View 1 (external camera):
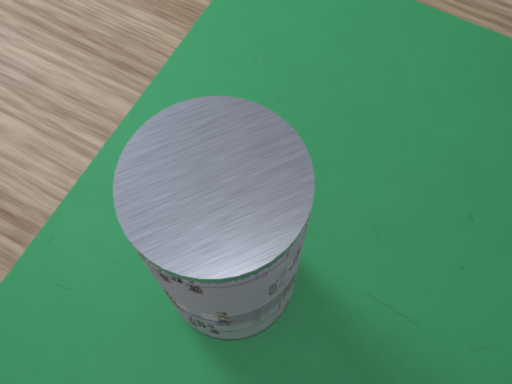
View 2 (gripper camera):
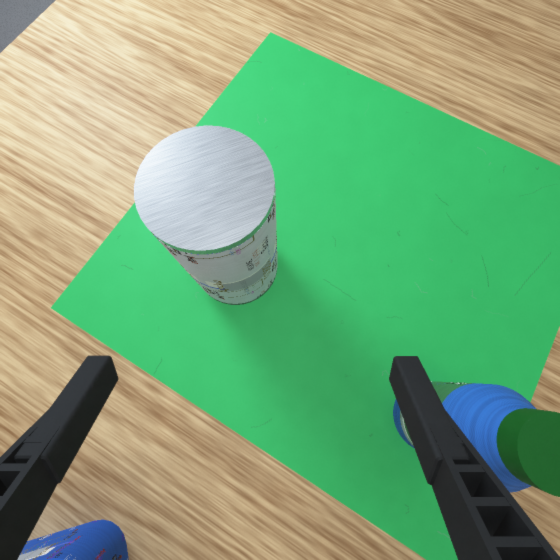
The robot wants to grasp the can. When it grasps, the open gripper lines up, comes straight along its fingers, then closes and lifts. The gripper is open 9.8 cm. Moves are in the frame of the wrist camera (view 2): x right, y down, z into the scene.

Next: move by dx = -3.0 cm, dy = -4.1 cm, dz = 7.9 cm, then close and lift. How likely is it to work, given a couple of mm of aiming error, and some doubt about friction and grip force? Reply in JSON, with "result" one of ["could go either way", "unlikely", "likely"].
{"result": "could go either way"}

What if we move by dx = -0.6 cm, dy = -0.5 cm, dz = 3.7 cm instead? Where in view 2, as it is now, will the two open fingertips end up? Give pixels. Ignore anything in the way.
[142, 335] and [352, 336]

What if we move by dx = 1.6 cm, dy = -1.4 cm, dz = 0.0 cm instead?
[160, 328] and [435, 329]
